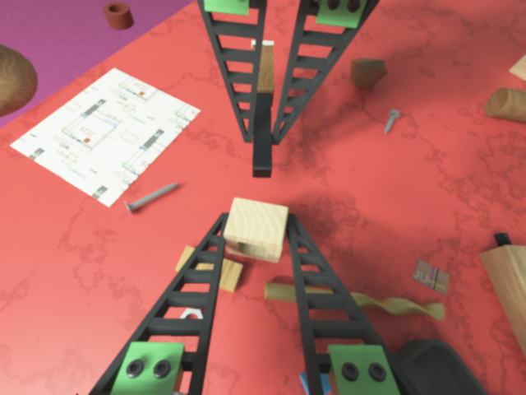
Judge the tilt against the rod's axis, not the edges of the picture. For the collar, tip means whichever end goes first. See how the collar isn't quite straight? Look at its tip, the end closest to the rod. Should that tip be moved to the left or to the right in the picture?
Left
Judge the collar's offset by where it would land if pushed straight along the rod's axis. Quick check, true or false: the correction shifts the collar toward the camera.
True
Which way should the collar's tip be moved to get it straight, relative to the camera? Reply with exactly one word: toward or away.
toward
